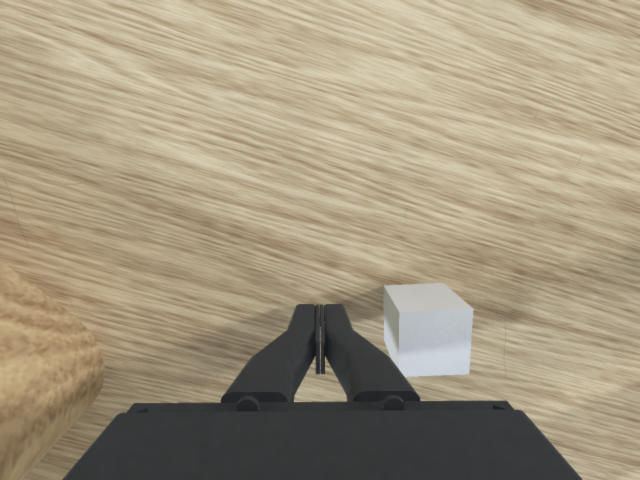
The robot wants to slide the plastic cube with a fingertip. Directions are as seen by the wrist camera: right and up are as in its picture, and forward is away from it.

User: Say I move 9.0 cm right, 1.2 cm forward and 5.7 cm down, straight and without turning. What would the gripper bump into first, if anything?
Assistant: The plastic cube

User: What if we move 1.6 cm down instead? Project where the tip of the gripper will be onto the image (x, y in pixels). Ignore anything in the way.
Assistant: (319, 351)

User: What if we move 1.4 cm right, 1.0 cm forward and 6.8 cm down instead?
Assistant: (349, 450)
